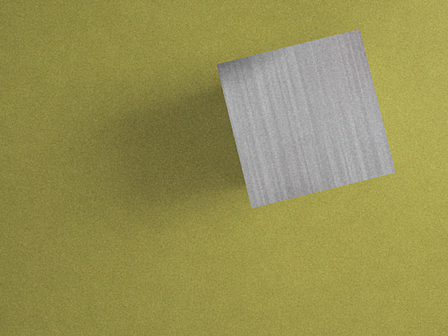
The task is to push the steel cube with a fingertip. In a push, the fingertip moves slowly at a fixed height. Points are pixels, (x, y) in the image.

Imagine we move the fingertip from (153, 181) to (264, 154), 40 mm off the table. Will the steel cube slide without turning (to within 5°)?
No
